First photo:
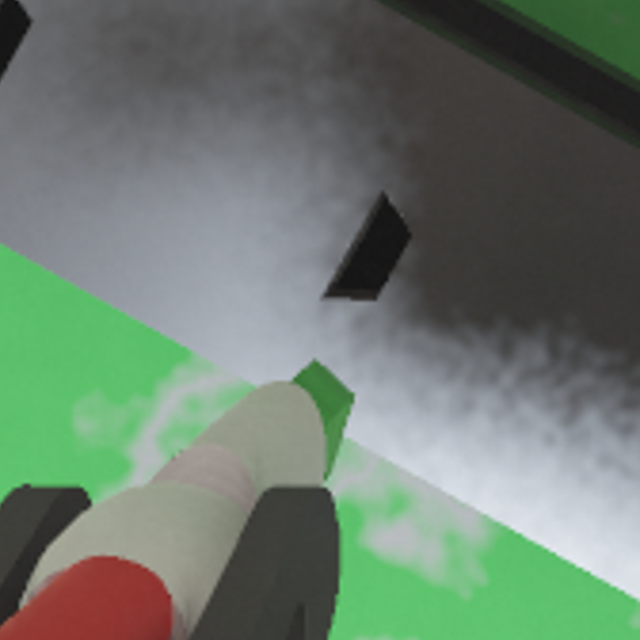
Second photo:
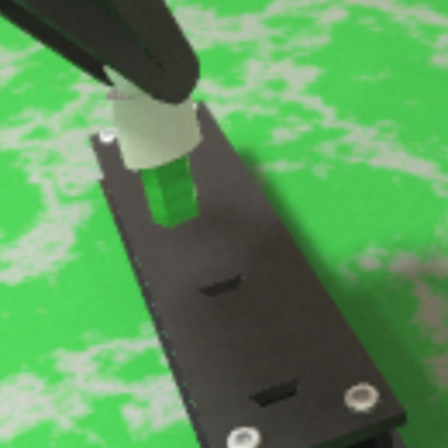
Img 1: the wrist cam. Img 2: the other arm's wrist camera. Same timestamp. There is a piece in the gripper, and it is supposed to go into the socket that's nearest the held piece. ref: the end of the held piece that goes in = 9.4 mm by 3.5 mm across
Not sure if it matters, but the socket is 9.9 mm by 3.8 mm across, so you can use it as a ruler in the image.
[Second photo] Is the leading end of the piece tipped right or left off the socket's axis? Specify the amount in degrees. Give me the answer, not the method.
Left, 1 degree
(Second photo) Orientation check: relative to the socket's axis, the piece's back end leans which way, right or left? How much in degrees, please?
Right, 1 degree
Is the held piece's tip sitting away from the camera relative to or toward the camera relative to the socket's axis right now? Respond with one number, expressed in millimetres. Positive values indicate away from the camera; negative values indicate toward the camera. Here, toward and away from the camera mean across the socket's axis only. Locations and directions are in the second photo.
-6
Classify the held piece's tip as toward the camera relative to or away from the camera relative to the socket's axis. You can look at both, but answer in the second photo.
Toward
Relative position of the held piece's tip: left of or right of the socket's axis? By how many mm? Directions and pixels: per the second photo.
Left, 4 mm
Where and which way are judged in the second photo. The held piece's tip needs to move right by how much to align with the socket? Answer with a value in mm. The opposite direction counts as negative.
4
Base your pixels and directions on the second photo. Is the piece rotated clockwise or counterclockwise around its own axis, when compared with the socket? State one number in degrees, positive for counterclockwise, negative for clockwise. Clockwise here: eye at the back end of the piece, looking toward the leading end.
12
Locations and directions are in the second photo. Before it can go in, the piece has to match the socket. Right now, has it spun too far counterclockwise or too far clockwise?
counterclockwise
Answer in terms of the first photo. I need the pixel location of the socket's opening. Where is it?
(373, 255)
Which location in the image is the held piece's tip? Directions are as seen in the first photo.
(321, 426)
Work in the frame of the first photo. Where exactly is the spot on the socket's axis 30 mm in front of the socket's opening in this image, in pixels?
(249, 352)
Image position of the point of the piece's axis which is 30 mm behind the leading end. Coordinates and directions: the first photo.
(173, 575)
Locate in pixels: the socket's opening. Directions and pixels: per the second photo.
(222, 286)
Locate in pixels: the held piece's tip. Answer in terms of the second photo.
(180, 217)
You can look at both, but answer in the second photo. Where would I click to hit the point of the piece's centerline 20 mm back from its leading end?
(156, 124)
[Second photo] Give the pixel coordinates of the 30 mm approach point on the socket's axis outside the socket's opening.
(189, 163)
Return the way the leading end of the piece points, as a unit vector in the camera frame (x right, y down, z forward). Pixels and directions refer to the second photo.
[0.17, 0.80, 0.58]
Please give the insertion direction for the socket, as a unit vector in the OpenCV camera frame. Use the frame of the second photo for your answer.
[0.19, 0.80, 0.57]
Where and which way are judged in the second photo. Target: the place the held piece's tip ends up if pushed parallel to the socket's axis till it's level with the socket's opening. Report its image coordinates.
(206, 310)
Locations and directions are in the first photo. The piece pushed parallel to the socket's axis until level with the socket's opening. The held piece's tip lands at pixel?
(406, 343)
